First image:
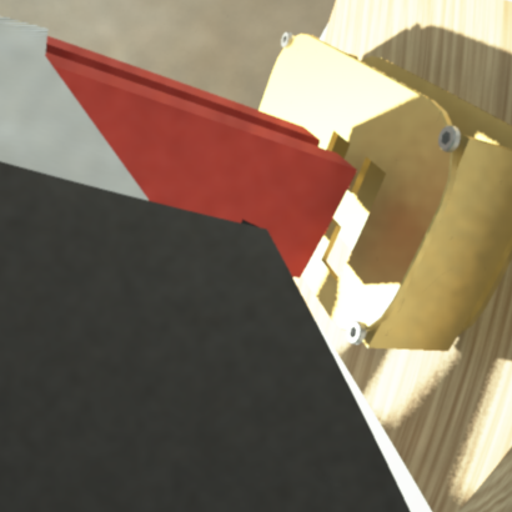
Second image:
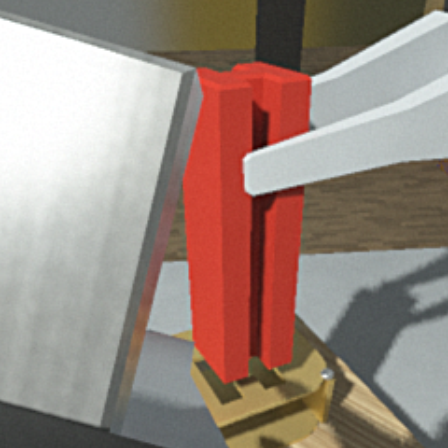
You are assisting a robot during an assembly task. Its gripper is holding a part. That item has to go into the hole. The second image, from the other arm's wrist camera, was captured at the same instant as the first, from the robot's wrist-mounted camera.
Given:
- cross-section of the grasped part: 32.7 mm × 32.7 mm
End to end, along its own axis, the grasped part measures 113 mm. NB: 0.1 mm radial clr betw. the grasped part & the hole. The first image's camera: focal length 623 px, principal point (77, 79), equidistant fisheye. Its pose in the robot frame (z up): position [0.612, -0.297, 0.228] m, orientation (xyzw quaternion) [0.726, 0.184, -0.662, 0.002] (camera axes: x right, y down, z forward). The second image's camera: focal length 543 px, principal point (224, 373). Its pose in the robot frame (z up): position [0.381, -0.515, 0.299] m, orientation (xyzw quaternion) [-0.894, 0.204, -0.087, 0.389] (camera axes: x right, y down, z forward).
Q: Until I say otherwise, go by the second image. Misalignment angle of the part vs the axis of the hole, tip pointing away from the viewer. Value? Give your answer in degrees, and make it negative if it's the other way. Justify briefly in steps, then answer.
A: If it were straight, the part would be seen about 49° from end-on
It's seen about 54° from end-on
Its back end leans 54 - 49 = 5° away from the viewer, so its tip points toward the viewer
Answer: -5

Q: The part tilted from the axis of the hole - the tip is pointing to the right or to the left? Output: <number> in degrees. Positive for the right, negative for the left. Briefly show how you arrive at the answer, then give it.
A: Tip at (241, 355)
50 mm back along its center line: (241, 252)
If it were straight, that would be at (243, 258)
The difference has a component of 2.1 px to the left
At about 2.55 px/mm, that's 2.1 / 2.55 = 0.8 mm
Its back end leans asin(0.8 / 50) = 1° that way, so its tip points to the right
Answer: +1

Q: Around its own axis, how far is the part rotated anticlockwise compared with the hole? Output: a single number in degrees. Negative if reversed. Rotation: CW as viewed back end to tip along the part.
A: +1

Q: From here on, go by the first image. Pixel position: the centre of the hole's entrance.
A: (336, 202)

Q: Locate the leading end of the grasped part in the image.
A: (306, 199)

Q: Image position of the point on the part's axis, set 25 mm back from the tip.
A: (231, 176)

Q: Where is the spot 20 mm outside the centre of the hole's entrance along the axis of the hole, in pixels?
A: (277, 189)

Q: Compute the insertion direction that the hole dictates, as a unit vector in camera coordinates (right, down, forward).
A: [0.96, 0.24, 0.12]

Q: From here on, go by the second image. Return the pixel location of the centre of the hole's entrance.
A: (238, 370)

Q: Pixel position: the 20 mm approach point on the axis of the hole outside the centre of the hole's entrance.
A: (239, 337)

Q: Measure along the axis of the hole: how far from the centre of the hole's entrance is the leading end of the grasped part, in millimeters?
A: 10.2 mm

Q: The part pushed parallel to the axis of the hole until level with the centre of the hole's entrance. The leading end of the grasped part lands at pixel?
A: (240, 371)

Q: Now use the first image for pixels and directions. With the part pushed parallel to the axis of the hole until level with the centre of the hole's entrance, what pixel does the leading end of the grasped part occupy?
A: (335, 205)

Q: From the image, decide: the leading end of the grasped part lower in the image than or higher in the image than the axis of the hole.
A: Lower
